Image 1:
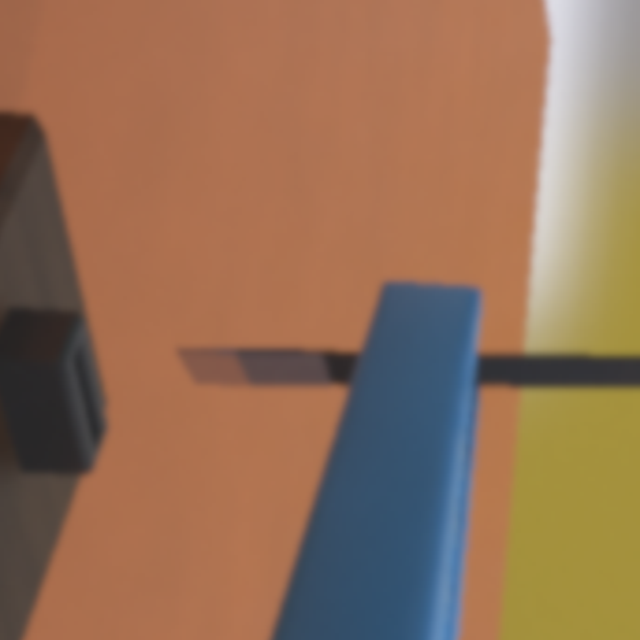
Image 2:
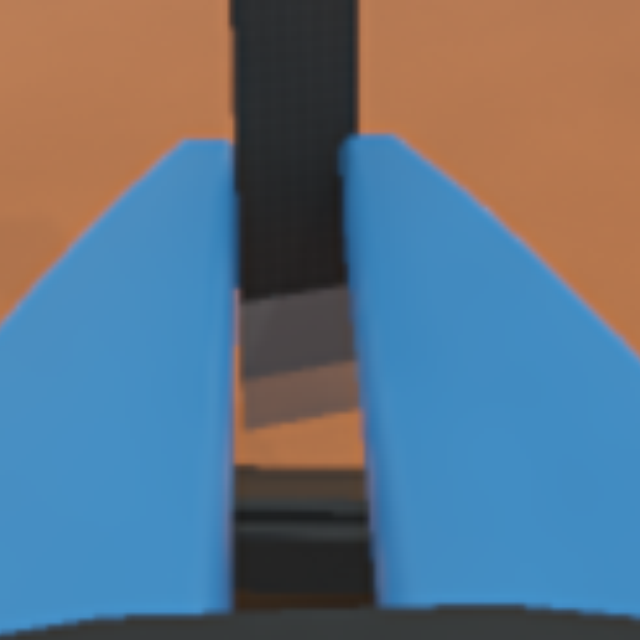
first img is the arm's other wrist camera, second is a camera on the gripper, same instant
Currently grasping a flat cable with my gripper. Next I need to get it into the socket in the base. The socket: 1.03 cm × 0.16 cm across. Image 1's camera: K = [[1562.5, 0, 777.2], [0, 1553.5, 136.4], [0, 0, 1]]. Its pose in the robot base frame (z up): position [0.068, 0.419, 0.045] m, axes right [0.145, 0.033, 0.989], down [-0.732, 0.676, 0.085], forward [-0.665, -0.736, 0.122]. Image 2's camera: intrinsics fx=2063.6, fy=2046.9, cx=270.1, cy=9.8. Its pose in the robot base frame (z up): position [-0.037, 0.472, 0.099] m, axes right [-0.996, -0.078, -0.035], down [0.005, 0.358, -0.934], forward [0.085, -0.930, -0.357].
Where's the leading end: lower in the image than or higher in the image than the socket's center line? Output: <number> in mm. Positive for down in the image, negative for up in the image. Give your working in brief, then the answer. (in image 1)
Leading end at (187, 366), socket at (88, 396)
Gap along the axis ≈ 6.1 mm
Pushed straight in, it lands at (101, 361)
Its miss has a component of 35.6 px up in the image
Scale that way ≈ 13.99 px/mm
Offset = 35.6 / 13.99 = 2.5 mm
=> -2.5
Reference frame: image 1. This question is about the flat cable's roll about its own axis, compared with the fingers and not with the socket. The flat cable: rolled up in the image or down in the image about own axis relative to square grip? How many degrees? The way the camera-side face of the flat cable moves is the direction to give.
Down, 19°
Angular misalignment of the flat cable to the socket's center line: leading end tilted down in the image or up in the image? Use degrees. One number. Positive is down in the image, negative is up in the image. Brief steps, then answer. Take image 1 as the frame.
Leading end at (187, 366)
30 mm back along its center line: (596, 371)
If it were straight, that would be at (595, 393)
The difference has a component of 21.4 px up in the image
At about 13.17 px/mm, that's 21.4 / 13.17 = 1.6 mm
Its back end leans asin(1.6 / 30) = 3° that way, so its leading end points down in the image
=> 3
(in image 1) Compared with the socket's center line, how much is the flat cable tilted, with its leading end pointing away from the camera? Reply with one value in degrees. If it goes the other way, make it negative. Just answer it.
-3
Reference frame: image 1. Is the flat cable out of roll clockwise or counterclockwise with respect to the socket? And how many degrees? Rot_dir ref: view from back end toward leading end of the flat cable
Counterclockwise, 24°
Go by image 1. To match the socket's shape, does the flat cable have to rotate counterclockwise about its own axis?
No
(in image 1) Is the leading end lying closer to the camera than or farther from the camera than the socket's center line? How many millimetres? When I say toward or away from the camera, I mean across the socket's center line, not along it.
Farther, 1.8 mm
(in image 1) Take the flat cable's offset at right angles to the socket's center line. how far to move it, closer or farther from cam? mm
closer, 1.8 mm
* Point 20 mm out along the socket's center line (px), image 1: (373, 413)
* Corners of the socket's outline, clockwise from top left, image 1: (81, 341), (102, 430), (96, 447), (74, 359)
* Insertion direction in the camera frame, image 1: [-0.99, -0.09, -0.12]
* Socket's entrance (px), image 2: (304, 514)
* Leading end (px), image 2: (303, 418)
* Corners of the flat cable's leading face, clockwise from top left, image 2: (241, 428), (360, 406), (363, 409), (244, 431)
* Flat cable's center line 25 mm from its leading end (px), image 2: (296, 92)
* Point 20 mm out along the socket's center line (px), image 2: (296, 268)
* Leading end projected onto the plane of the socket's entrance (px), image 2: (305, 489)
